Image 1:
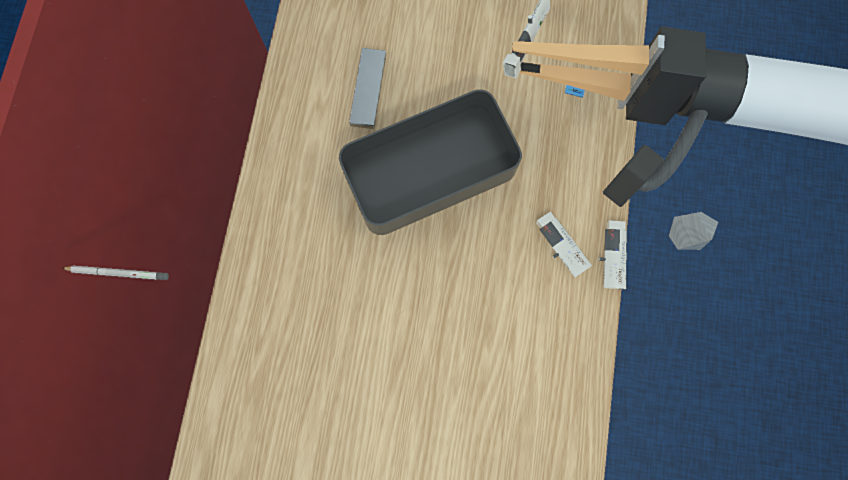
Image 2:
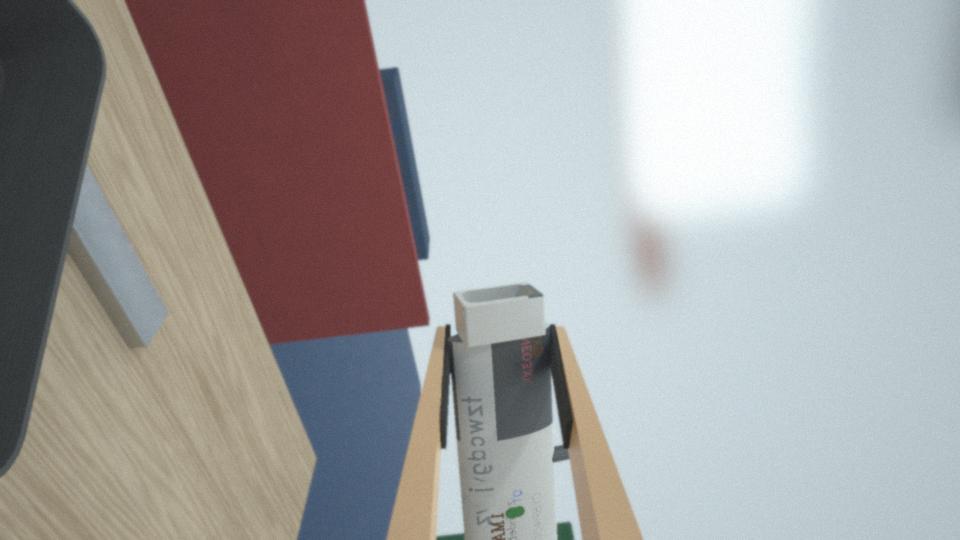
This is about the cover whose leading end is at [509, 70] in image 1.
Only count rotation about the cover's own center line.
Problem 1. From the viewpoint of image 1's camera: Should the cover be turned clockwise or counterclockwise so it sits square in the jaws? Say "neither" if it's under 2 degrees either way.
clockwise

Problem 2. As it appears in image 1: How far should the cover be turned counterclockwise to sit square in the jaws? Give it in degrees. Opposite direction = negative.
-14
